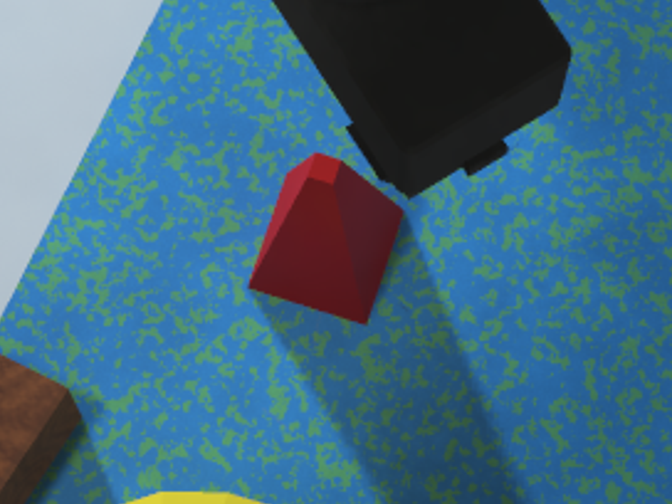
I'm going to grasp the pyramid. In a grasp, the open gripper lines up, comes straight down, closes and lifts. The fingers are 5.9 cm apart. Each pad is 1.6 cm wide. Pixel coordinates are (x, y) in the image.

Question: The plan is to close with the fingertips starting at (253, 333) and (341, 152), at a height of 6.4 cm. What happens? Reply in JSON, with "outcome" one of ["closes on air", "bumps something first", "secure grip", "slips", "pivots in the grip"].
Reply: {"outcome": "secure grip"}
